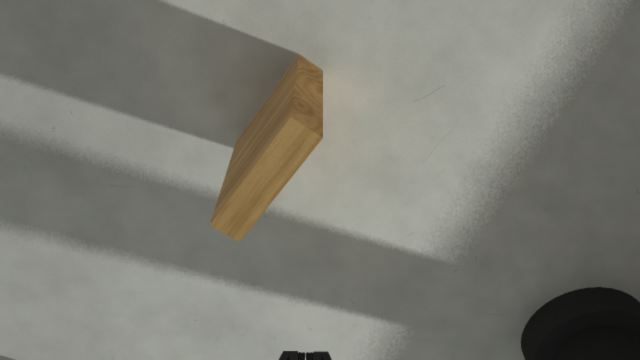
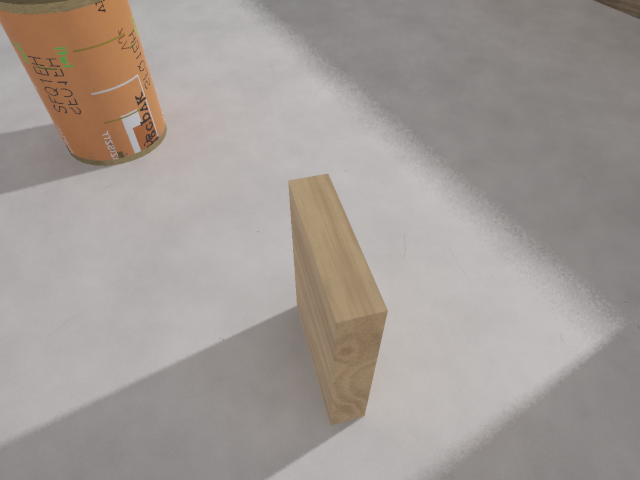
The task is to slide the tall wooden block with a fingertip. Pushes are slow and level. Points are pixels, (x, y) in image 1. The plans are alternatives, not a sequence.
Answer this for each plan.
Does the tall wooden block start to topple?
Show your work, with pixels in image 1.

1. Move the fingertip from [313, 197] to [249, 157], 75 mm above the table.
Center of mass: [271, 140]
The push is 75 mm up, and the edge of the base is 8 mm past the center of mass.
Tipping takes table friction over about 0.1, and most tables have more.
Answer: Yes.

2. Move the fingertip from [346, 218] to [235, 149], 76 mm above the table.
Center of mass: [271, 140]
The push is 76 mm up, and the edge of the base is 8 mm past the center of mass.
Tipping takes table friction over about 0.1, and most tables have more.
Answer: Yes.
